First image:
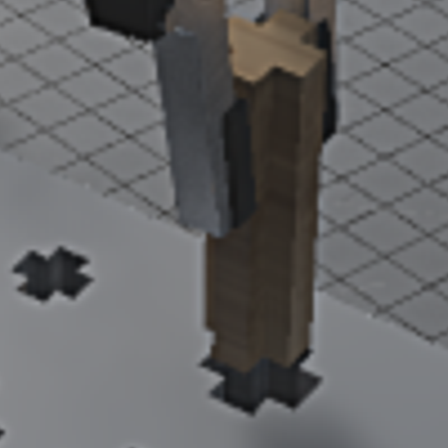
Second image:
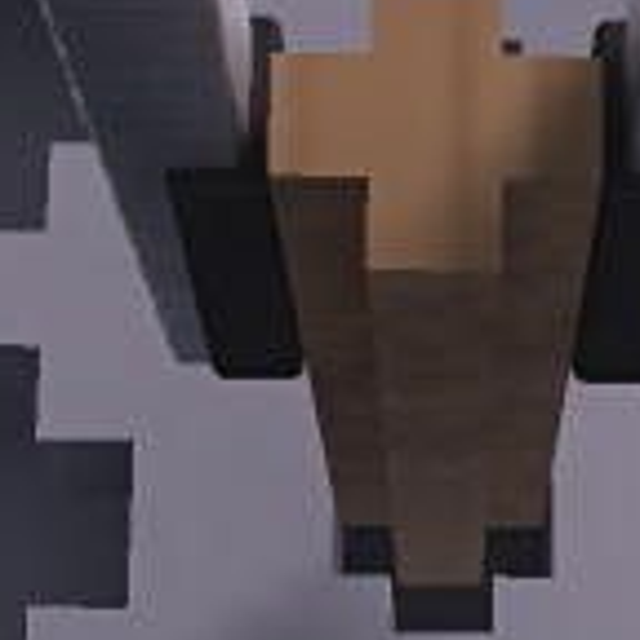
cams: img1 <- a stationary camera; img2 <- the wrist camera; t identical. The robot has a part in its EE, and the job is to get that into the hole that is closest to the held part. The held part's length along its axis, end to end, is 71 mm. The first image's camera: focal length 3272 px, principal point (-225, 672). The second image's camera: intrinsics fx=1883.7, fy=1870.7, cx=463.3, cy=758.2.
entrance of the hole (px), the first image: (261, 372)
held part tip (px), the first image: (257, 336)
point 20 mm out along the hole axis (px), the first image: (263, 296)
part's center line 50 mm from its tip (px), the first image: (264, 136)
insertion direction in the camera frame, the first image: [0.09, 0.65, 0.75]
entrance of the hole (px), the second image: (442, 526)
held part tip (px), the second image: (441, 487)
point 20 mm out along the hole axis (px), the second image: (441, 462)
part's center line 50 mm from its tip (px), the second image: (438, 266)
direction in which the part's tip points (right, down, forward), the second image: [-0.01, 0.17, 0.99]
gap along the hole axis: 9.1 mm
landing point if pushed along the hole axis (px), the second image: (441, 515)
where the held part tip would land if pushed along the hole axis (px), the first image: (255, 369)
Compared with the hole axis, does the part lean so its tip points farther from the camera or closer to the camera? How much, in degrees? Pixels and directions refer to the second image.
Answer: 0 degrees
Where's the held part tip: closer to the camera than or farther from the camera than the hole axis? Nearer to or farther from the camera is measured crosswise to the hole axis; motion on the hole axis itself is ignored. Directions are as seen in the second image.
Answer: farther
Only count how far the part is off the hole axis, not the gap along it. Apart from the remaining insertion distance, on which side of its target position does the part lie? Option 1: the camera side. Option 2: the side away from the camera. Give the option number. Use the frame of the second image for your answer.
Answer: 2
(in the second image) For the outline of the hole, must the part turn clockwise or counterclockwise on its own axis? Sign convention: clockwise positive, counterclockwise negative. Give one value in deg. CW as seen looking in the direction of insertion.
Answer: 0
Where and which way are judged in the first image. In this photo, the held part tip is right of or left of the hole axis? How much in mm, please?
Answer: left, 1.0 mm
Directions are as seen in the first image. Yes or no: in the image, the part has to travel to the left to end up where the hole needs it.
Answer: No
